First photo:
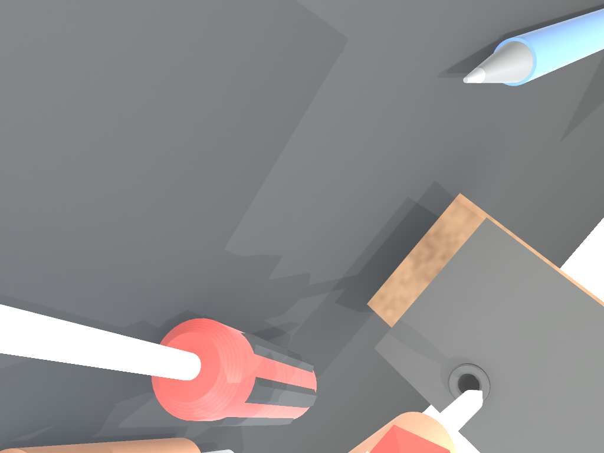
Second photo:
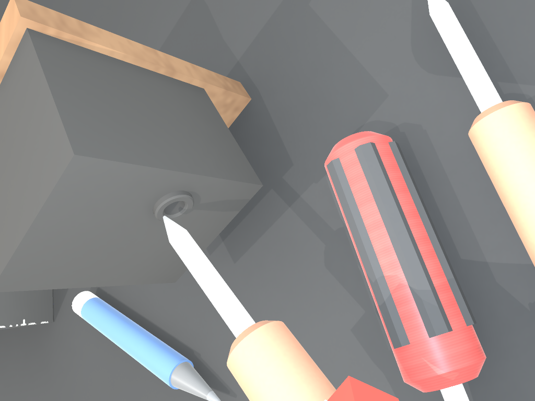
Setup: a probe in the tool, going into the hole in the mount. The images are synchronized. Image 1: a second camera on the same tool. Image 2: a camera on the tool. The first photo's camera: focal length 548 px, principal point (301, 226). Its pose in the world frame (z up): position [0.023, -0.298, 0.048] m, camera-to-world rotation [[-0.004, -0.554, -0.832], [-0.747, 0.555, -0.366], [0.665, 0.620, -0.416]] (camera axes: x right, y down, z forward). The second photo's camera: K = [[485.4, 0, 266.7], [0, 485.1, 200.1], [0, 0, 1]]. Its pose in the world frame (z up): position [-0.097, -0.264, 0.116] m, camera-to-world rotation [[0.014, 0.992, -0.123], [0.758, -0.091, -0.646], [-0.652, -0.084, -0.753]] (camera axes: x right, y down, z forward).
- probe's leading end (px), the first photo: (481, 392)
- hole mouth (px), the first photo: (468, 384)
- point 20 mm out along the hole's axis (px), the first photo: (452, 397)
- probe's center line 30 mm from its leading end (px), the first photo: (436, 433)
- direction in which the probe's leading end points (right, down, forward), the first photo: [0.56, -0.02, 0.83]
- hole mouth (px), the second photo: (175, 209)
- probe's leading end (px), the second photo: (164, 216)
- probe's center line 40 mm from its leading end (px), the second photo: (260, 351)
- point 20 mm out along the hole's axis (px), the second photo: (208, 279)
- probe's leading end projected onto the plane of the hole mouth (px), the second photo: (162, 212)
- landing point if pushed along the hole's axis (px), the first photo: (481, 391)
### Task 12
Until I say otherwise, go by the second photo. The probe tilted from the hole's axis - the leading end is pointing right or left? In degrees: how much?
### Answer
left, 9°
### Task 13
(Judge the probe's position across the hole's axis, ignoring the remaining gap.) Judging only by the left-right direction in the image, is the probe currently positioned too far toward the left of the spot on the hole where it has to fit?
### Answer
Yes
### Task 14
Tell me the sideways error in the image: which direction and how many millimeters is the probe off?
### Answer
Left, 3 mm
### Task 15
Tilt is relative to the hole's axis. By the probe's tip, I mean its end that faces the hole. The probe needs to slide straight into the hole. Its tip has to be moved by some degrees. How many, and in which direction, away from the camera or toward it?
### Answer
7 degrees, toward the camera.
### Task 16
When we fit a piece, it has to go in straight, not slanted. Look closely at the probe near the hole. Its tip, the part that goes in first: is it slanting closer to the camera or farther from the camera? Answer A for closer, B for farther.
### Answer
B
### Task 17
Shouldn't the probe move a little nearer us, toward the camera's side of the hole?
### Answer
No
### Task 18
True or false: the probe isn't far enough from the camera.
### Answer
True
